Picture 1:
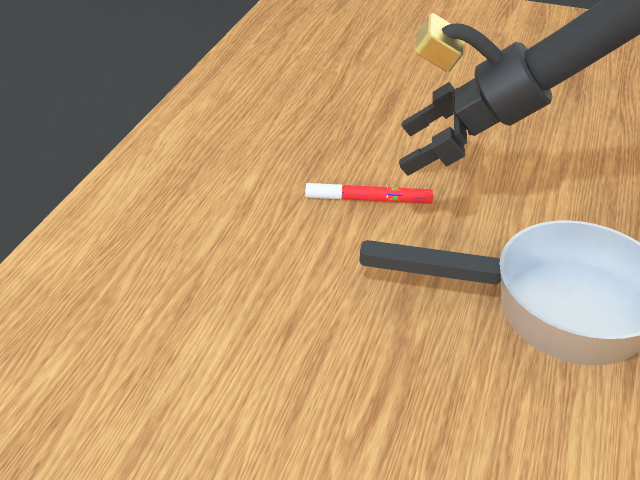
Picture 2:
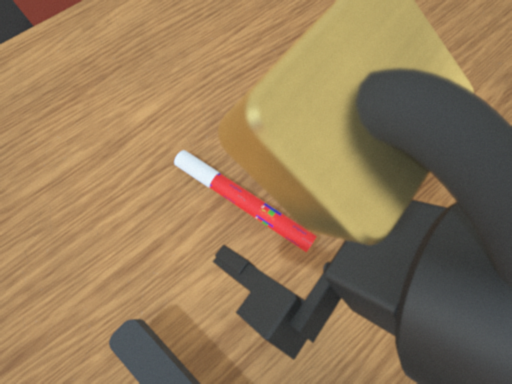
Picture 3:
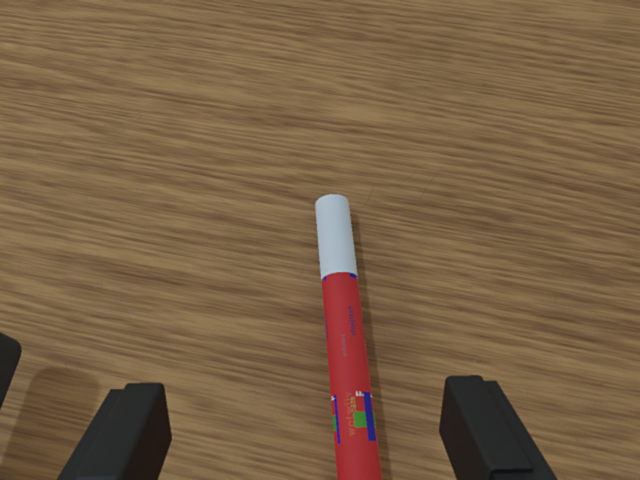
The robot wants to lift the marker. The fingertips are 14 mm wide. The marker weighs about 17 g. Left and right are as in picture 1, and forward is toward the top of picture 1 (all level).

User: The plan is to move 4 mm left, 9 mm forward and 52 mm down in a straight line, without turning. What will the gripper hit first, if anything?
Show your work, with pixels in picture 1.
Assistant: Path of the gripper's tip: (404, 147) to (396, 183)
Height above the table: 83 mm to 30 mm
Nothing is in the way.
Answer: Nothing
